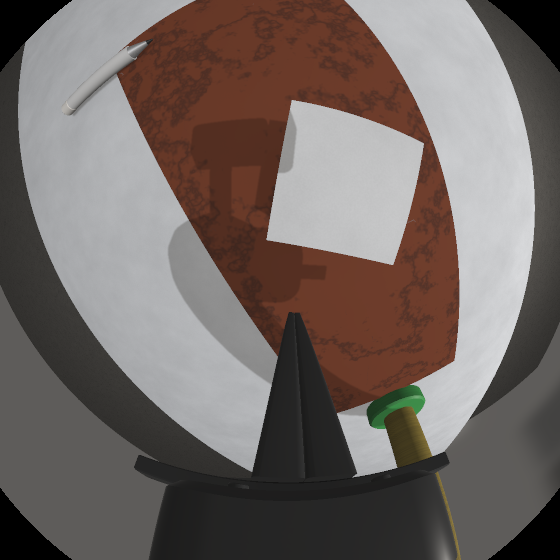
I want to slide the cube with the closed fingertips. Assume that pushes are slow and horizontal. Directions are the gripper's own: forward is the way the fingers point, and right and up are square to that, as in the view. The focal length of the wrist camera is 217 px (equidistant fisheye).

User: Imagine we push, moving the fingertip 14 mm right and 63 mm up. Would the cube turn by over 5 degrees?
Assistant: No

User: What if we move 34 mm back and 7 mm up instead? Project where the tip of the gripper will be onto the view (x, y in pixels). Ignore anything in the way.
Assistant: [297, 351]

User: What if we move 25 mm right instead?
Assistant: [333, 321]
